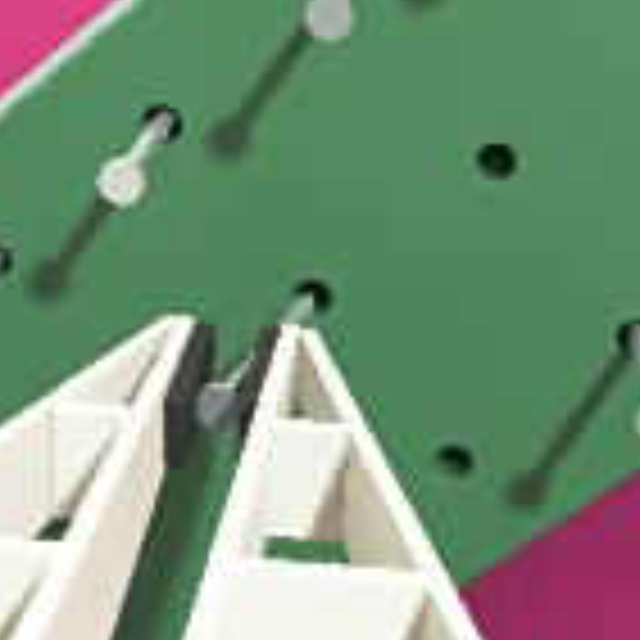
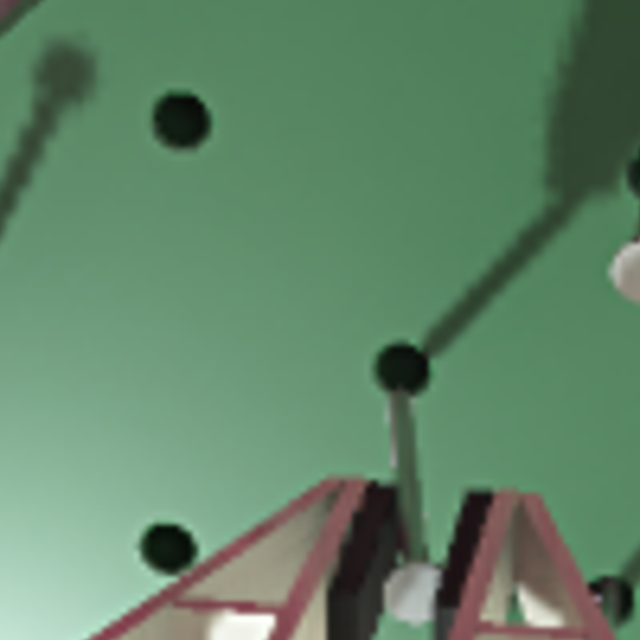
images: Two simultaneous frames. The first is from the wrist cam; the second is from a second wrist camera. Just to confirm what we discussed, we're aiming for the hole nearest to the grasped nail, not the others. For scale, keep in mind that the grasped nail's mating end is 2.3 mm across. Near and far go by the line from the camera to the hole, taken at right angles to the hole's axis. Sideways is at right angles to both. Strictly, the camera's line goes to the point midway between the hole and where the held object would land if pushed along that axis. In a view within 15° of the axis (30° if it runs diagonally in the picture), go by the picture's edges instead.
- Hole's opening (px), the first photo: (311, 299)
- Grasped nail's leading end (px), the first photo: (312, 295)
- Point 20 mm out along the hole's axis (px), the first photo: (296, 359)
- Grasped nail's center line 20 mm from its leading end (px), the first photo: (267, 348)
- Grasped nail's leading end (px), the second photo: (398, 387)
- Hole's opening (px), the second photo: (402, 370)
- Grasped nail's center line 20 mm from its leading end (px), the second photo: (407, 484)
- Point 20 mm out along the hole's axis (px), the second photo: (368, 459)
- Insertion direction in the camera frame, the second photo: [0.08, -0.39, 0.92]
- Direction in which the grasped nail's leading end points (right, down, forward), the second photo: [-0.10, -0.41, 0.90]
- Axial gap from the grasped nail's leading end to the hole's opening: 1 mm
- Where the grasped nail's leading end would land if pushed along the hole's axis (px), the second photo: (400, 381)
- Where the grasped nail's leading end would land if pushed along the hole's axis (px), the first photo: (313, 291)

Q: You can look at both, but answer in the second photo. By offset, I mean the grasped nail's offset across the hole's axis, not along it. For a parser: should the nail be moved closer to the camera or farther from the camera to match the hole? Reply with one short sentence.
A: It should be moved closer to the camera.

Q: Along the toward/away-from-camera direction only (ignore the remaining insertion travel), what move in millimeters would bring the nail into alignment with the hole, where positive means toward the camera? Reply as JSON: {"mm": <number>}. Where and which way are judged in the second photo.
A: {"mm": 1}

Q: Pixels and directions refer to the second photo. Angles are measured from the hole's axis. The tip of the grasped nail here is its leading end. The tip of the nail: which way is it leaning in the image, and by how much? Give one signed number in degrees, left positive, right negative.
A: 10°

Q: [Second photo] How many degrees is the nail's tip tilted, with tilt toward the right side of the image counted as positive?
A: -10°
